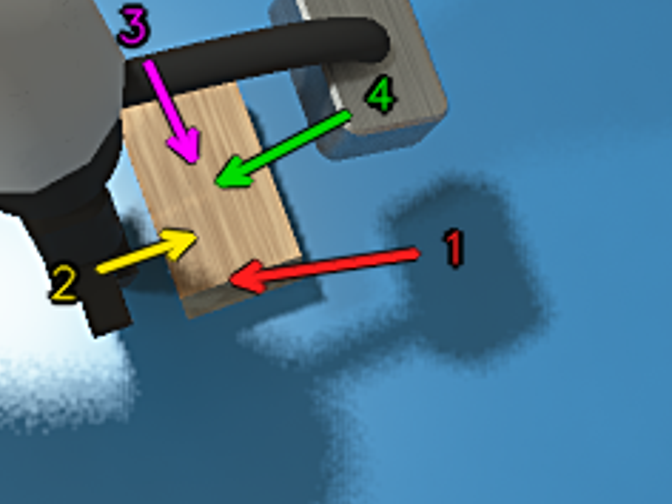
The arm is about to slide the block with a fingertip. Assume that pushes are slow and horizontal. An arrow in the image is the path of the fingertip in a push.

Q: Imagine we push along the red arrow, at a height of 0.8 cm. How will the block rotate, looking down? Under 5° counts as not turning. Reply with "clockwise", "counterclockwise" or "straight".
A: clockwise

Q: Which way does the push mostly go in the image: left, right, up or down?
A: left
